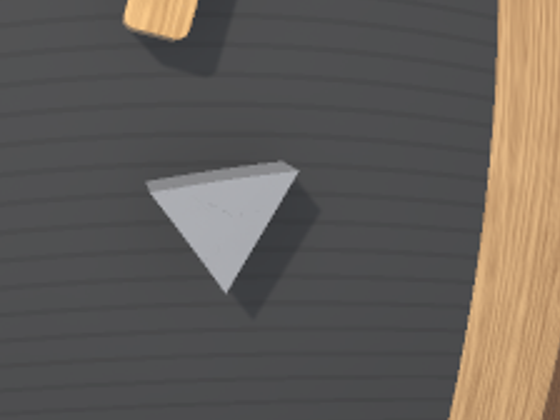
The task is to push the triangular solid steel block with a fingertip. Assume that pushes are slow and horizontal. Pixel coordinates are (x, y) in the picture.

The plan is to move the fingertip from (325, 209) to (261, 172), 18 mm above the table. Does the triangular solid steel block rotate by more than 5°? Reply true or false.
true
